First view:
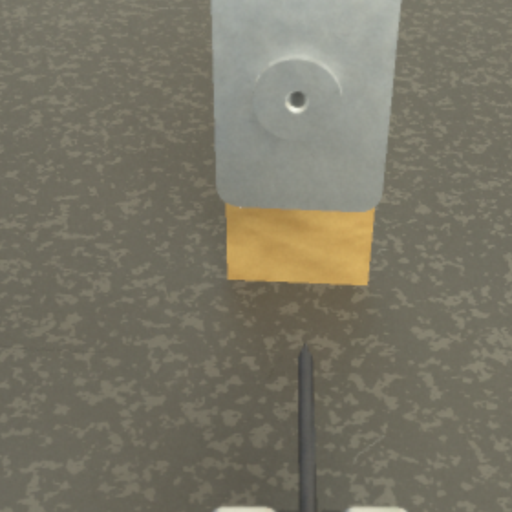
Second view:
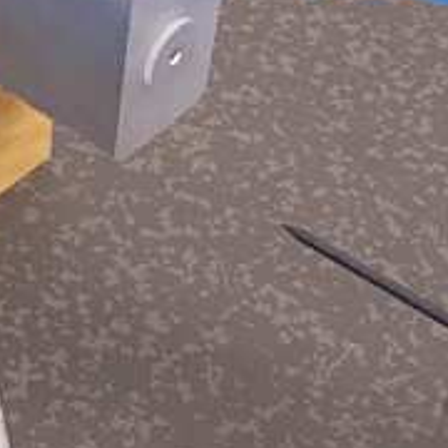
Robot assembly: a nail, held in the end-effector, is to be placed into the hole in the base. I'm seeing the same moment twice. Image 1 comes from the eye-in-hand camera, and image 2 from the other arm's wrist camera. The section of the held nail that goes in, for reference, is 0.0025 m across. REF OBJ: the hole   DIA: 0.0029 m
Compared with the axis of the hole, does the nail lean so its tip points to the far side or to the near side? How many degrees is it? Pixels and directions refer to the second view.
Near side, 2°
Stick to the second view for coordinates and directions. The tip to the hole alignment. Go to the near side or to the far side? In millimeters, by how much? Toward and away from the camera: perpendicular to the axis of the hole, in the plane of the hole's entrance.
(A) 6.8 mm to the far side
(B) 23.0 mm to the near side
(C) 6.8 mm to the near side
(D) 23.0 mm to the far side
B
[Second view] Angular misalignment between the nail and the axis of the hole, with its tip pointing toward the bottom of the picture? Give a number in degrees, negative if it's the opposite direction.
1
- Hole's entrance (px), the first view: (297, 101)
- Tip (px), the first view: (305, 343)
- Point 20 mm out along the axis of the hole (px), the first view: (293, 164)
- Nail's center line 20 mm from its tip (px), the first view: (306, 432)
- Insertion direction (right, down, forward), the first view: [0.00, -0.65, 0.76]
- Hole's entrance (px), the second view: (175, 55)
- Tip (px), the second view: (282, 224)
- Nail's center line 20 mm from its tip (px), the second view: (376, 278)
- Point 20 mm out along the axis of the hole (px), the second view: (264, 105)
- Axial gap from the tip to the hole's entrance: 27.4 mm
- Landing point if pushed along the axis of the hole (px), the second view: (168, 154)
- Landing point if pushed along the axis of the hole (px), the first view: (308, 246)
